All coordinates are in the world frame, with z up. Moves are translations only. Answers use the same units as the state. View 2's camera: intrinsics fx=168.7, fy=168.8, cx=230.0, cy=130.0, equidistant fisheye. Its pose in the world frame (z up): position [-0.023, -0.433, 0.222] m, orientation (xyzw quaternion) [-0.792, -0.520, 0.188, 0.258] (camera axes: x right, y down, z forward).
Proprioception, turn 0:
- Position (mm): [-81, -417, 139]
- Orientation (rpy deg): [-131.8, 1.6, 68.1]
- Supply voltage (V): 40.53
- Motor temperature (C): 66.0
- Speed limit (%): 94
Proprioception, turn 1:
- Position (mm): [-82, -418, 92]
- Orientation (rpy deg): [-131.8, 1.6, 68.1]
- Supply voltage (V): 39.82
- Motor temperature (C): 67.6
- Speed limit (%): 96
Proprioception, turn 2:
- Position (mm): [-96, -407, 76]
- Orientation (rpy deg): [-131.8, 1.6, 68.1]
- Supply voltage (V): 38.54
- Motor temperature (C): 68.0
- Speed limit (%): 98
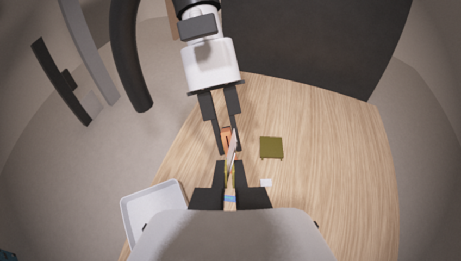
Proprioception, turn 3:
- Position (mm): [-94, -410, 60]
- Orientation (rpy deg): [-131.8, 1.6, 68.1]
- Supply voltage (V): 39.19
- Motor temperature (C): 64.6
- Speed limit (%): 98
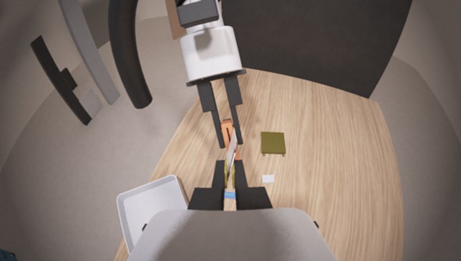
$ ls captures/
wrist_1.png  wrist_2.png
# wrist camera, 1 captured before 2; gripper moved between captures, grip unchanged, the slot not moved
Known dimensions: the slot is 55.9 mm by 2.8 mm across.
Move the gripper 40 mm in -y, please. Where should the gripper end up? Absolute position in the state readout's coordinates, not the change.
[-94, -450, 60]
